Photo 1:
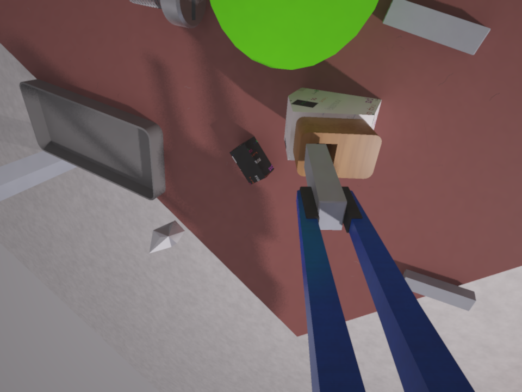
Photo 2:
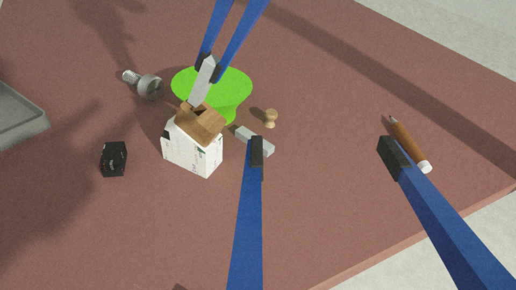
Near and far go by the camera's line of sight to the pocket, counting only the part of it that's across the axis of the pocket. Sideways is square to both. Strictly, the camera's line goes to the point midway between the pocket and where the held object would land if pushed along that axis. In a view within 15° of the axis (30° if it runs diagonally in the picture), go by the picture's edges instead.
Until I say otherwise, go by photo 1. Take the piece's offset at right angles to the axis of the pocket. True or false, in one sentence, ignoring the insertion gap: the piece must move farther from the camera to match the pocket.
True, it must move farther from the camera.
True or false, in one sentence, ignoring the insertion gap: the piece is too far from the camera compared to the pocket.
False, it is not too far from the camera.
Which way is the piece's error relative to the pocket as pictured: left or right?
Left
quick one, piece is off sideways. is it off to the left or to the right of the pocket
to the left
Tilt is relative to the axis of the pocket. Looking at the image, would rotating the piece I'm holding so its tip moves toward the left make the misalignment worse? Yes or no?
No
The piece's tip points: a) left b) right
b
